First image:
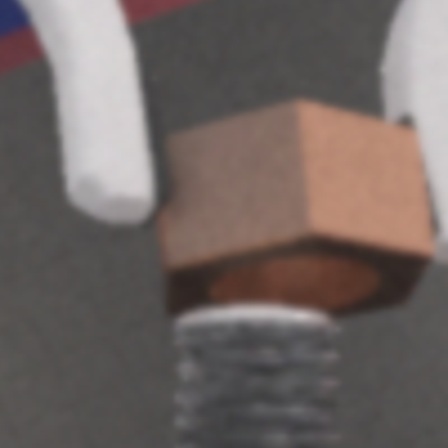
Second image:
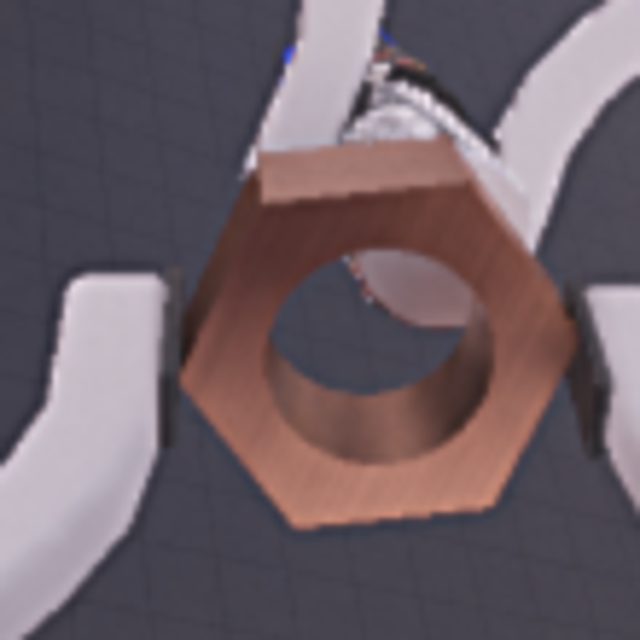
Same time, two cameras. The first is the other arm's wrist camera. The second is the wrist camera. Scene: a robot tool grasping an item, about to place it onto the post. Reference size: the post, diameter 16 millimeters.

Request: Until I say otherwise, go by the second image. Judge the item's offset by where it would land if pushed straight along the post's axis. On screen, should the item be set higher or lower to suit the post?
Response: higher

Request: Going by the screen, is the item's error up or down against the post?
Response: The error is down on the screen.

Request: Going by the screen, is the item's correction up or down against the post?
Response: The correction is up on the screen.

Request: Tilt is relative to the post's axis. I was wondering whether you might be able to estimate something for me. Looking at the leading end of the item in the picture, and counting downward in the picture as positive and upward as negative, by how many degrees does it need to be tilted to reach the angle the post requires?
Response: +8°

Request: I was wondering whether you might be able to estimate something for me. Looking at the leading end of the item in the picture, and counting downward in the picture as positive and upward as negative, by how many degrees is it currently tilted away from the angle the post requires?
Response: -8°

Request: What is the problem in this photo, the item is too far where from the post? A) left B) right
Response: A

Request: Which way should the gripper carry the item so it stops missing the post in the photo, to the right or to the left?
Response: It should carry it to the right.

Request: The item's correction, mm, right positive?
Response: 7 mm
